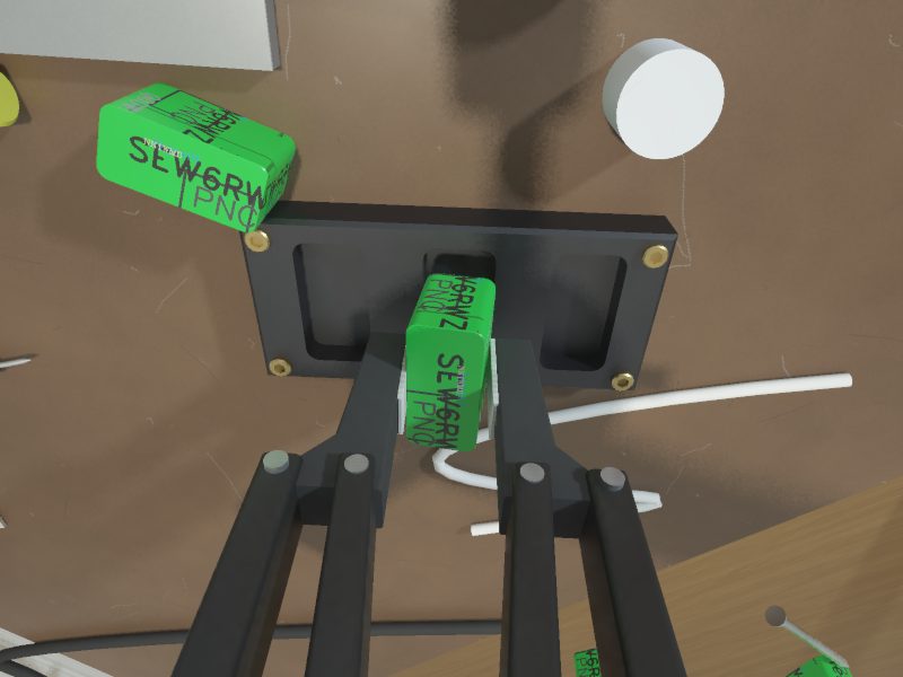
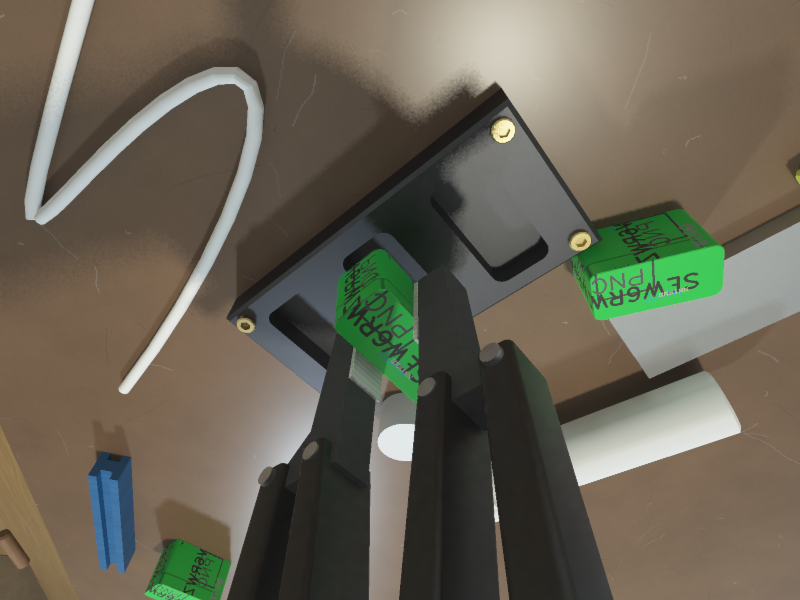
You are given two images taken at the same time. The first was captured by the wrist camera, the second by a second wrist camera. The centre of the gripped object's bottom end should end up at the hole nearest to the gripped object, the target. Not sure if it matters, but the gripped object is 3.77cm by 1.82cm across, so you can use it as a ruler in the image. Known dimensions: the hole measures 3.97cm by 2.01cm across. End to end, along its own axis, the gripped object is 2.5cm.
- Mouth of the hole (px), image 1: (457, 311)
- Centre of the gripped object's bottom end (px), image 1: (457, 335)
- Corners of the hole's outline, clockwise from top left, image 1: (422, 247), (497, 250), (487, 367), (422, 364)
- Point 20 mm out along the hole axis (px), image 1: (455, 352)
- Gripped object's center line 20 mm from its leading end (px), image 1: (446, 380)
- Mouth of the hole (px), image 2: (400, 287)
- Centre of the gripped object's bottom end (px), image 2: (396, 303)
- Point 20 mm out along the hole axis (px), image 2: (399, 324)
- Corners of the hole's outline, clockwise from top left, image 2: (337, 263), (385, 228), (460, 309), (414, 338)
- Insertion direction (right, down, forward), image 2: [0.03, -0.57, 0.82]
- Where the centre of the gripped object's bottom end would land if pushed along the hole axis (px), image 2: (397, 285)
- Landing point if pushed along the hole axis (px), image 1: (458, 315)
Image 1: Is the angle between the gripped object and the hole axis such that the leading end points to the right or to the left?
Right
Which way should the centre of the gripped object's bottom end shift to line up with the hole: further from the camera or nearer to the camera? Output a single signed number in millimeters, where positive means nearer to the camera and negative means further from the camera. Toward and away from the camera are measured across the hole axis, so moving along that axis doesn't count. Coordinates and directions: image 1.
1
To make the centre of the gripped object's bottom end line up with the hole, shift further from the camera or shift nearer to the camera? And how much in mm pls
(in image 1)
Nearer, 1 mm
